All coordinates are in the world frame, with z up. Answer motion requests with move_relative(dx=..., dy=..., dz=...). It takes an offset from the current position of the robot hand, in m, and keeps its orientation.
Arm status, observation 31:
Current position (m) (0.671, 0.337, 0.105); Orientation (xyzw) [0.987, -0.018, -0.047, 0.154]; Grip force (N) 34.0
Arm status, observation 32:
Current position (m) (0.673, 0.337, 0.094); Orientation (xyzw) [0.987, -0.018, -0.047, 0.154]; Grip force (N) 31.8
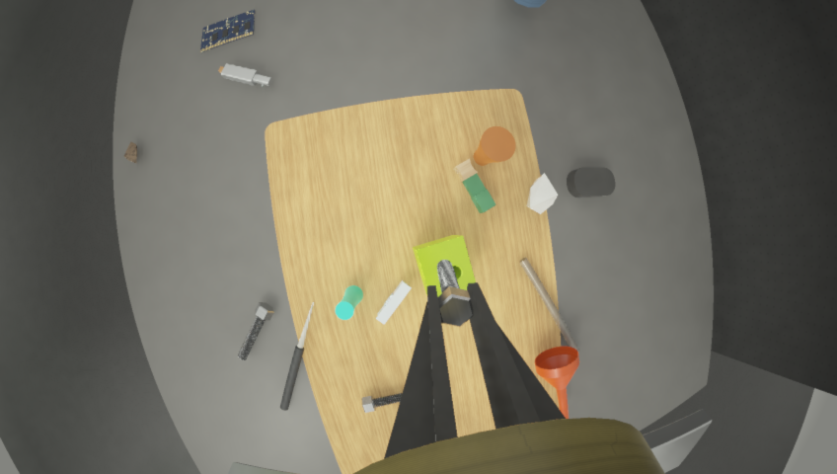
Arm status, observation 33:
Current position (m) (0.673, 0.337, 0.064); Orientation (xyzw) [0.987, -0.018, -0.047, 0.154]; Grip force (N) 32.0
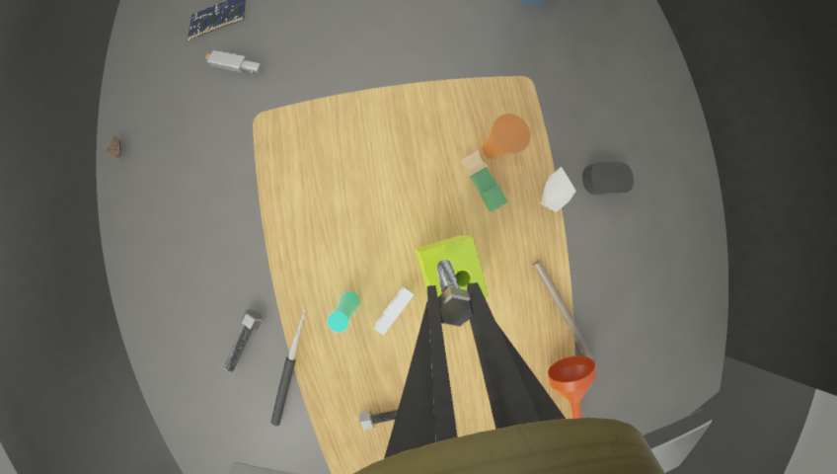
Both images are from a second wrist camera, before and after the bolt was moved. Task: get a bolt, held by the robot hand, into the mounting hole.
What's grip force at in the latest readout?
32.0 N
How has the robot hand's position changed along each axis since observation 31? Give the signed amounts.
(0.002, 0.000, -0.041)
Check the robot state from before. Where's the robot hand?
(0.673, 0.337, 0.064)
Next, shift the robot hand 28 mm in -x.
move_relative(dx=-0.028, dy=0.000, dz=0.000)
